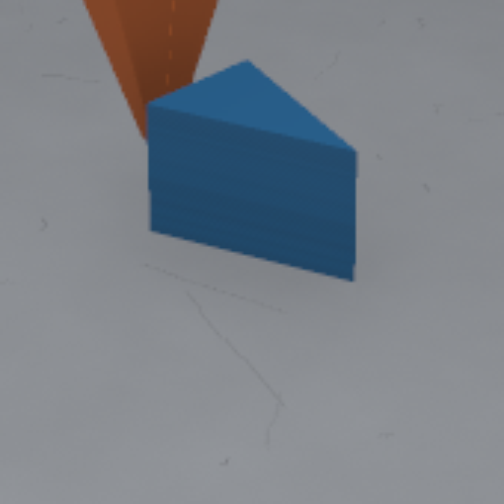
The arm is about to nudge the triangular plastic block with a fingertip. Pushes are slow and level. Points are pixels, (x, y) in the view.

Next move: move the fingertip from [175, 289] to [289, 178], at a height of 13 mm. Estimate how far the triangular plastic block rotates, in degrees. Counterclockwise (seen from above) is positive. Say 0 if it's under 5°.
59
